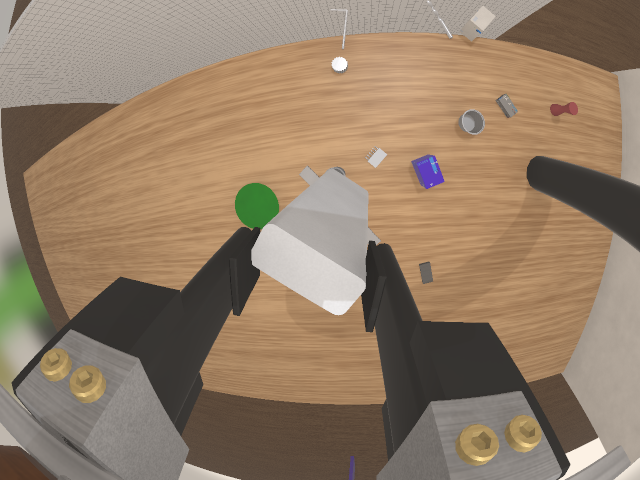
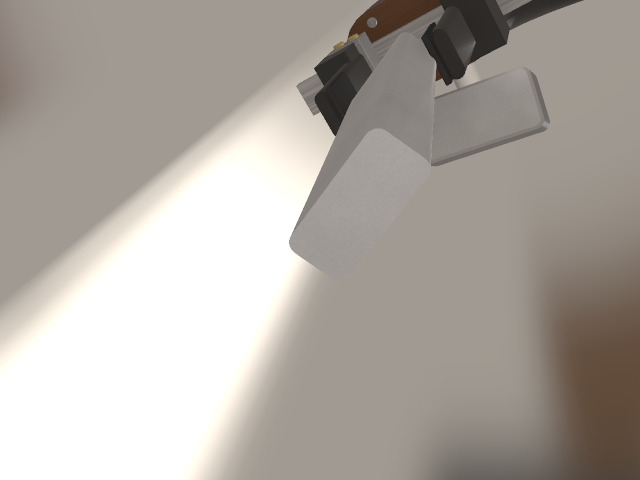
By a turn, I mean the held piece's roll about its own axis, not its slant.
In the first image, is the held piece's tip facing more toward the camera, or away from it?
away
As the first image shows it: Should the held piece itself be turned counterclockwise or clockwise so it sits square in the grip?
counterclockwise
